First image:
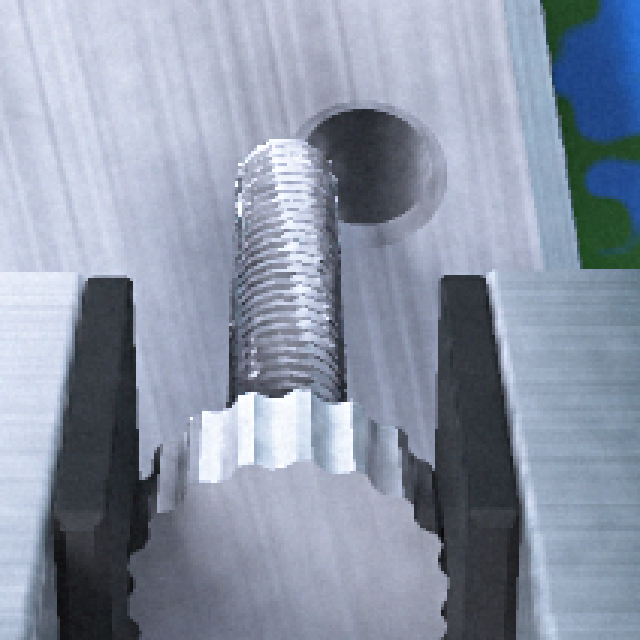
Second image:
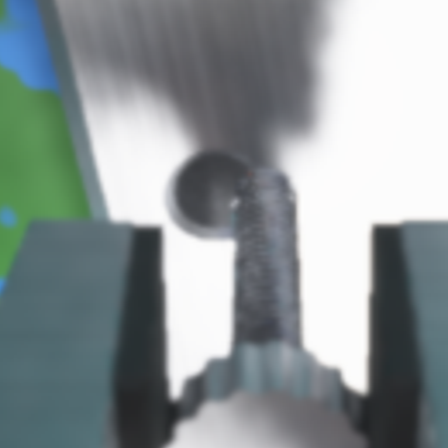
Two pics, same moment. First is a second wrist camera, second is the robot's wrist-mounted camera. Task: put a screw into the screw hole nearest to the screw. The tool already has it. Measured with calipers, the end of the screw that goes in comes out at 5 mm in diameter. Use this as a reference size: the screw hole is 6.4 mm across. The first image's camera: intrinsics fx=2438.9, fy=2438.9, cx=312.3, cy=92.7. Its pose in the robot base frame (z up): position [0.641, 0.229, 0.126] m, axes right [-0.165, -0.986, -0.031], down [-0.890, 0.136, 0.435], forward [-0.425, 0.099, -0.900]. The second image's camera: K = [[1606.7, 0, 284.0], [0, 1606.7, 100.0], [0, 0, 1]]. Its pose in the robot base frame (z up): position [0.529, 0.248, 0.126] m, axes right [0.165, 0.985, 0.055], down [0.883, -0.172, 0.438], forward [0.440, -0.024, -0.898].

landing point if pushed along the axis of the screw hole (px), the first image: (286, 178)

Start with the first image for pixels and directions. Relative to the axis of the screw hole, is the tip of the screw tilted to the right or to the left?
left

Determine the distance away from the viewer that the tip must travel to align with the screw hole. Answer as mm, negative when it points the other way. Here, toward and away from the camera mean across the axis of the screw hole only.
0

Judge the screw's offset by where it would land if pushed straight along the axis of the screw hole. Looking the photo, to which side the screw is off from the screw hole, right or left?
Left

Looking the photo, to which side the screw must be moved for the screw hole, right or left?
Right
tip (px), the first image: (286, 181)
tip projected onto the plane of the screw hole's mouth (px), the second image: (266, 192)
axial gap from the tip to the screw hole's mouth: 0 mm
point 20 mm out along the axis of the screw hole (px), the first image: (358, 402)
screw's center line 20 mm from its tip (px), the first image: (287, 409)
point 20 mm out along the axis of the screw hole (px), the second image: (221, 352)
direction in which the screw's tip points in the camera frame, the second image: [-0.01, -0.44, 0.90]
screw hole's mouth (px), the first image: (364, 175)
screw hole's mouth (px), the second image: (216, 197)
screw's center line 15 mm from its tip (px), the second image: (267, 305)
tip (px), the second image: (266, 194)
